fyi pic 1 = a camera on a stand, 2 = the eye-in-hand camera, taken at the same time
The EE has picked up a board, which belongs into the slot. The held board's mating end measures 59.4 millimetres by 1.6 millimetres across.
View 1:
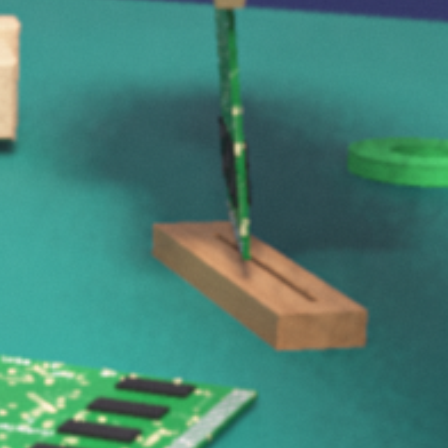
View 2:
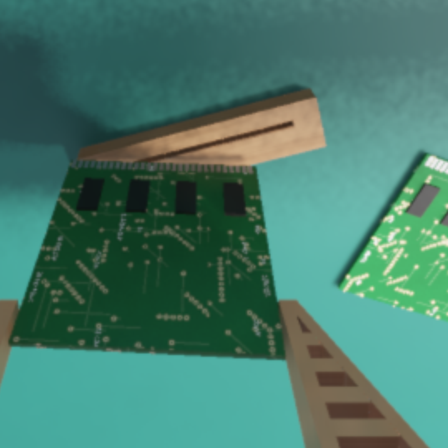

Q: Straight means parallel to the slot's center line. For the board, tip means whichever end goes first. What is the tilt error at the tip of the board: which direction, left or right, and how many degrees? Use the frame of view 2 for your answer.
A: Right, 4°
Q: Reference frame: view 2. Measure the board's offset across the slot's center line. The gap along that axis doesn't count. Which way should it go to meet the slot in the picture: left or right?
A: Right
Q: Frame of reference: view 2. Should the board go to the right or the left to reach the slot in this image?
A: The right
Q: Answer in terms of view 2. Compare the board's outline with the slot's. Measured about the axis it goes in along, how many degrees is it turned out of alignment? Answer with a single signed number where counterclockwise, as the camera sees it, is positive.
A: -17 degrees
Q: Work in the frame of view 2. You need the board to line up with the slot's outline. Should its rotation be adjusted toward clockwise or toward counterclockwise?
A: It should be adjusted toward counterclockwise.
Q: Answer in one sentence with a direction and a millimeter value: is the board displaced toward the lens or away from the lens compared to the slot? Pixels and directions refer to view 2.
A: It is displaced 3.7 mm away from the lens.
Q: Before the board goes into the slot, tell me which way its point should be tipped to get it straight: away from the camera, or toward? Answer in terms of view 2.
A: Away
